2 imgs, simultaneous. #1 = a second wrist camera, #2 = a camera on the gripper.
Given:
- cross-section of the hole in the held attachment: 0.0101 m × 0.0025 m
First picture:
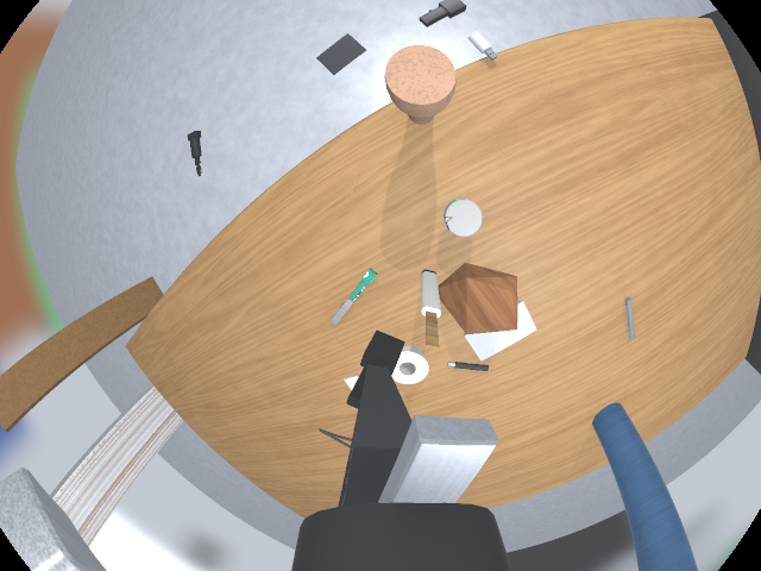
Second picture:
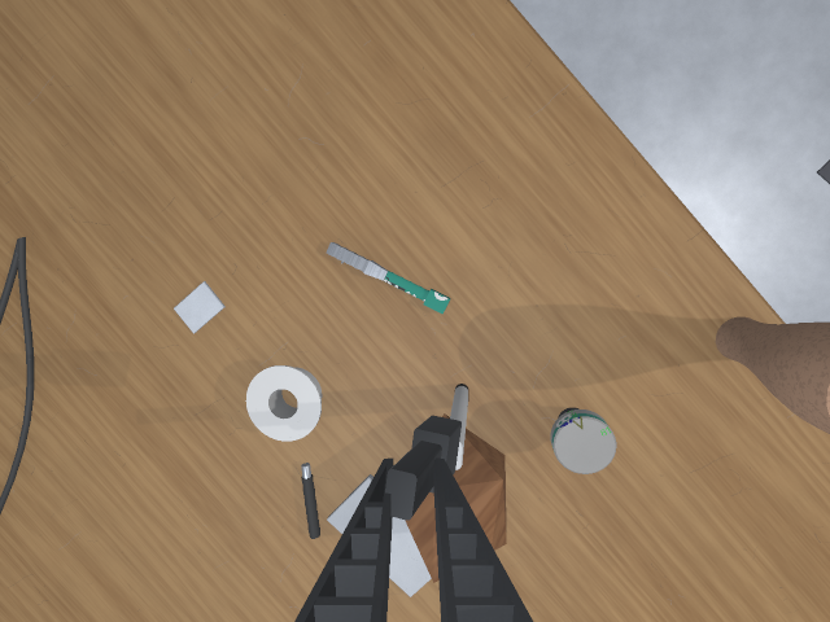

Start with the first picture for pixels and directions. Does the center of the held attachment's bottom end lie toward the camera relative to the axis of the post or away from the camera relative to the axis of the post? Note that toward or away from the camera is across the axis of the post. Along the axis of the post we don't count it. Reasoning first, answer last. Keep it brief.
The first picture: leading end at (388, 342), post at (432, 347)
The second picture: leading end at (442, 443), post at (445, 510)
Let g be the gap along the axis, d the offset away from the first picture's camera, and s the offset to the right in the first picture
s ≈ -28.7 mm
In the first picture it looks -4.4 mm out along the axis: 0.57 g + 0.81 d + 0.11 s = -4.4
In the second picture it looks -4.4 mm across the axis (right is positive): -0.96 d + 0.28 s = -4.4
Solving: g = 3.2 mm, d = -3.8 mm
Answer: Toward

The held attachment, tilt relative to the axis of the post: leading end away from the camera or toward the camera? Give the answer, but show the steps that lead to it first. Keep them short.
Leading end at (388, 342)
50 mm back along its center line: (360, 401)
If it were straight, that would be at (376, 397)
The difference has a component of 8.0 px away from the camera
At about 1.35 px/mm, that's 8.0 / 1.35 = 5.9 mm
Its tail end leans asin(5.9 / 50) = 7° that way, so its leading end points toward the camera
Answer: Toward

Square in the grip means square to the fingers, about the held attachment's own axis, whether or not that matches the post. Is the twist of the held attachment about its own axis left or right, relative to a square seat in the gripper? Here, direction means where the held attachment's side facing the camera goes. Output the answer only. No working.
Right
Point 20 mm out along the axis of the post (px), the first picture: (432, 366)
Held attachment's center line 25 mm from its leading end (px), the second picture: (425, 464)
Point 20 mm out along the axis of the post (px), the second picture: (441, 542)
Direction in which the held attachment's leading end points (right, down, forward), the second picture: [0.28, 0.00, 0.96]
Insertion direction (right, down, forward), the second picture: [0.14, -0.15, 0.98]
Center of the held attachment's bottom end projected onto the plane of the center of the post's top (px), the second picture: (443, 440)
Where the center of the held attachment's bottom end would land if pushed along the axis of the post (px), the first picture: (389, 339)

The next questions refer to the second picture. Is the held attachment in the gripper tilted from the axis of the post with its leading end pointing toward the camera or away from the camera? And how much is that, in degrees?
7° away

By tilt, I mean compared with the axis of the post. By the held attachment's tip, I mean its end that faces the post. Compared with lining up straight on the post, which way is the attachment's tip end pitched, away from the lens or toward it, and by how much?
Away from the lens, 7°

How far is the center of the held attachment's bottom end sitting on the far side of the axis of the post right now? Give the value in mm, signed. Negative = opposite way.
-28.5

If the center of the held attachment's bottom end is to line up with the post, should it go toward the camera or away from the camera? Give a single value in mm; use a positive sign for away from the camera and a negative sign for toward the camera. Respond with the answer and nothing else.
28.5
